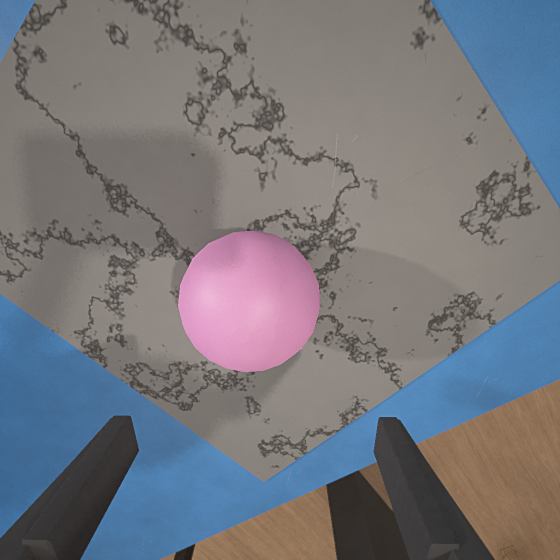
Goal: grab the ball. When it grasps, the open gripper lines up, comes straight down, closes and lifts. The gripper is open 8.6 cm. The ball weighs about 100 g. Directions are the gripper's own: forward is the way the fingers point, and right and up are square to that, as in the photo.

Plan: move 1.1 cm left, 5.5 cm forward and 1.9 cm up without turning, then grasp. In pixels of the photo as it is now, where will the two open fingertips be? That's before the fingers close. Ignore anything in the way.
[162, 315] and [325, 315]

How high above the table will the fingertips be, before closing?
3.1 cm

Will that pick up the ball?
Yes
